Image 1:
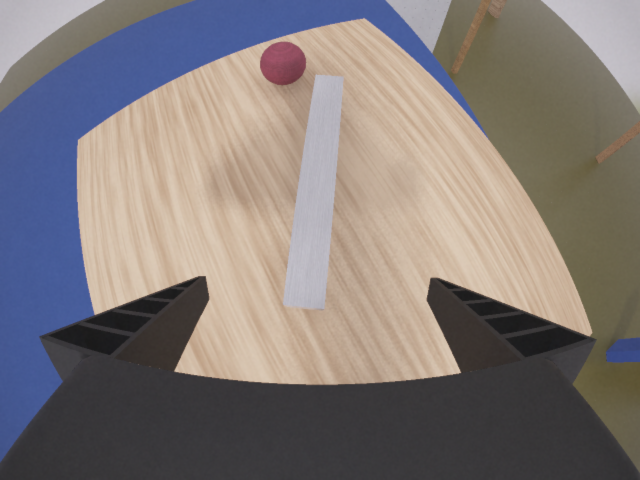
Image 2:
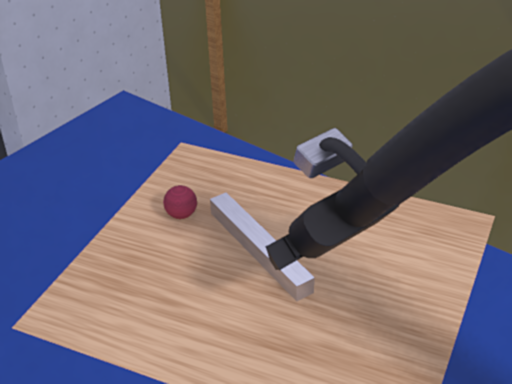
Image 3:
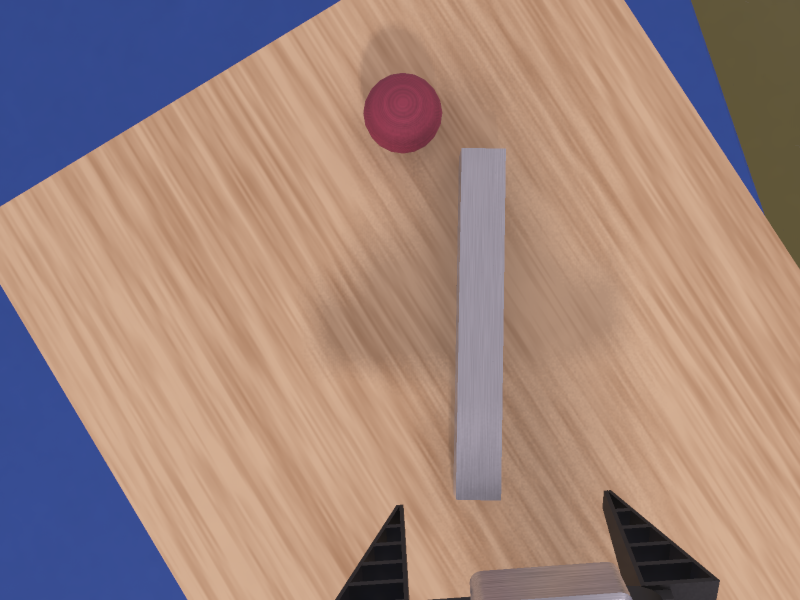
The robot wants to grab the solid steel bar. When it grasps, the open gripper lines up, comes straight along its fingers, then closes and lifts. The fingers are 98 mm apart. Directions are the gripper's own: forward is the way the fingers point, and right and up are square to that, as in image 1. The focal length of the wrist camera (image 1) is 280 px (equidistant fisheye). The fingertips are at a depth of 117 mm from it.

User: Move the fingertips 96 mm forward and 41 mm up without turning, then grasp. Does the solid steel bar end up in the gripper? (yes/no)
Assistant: yes
